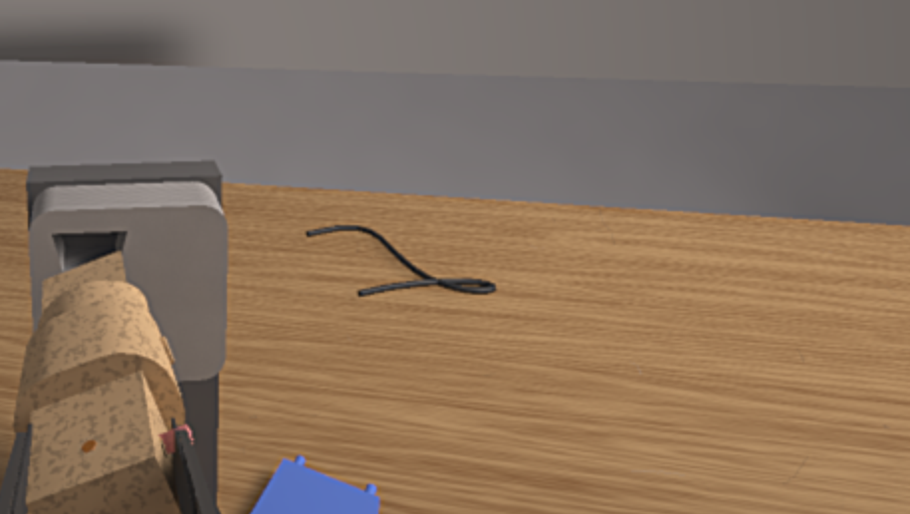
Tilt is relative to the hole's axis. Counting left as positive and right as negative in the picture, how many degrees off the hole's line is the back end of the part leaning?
-2°
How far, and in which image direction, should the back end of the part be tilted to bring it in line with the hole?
2° to the left
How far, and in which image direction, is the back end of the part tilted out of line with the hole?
2° to the right
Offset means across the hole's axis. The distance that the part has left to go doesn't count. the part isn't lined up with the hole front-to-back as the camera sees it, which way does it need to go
back, away from the camera
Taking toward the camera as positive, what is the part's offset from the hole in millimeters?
4.5 mm
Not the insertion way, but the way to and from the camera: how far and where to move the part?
4.5 mm farther from the camera
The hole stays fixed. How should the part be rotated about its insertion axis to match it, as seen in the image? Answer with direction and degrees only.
clockwise 20 degrees
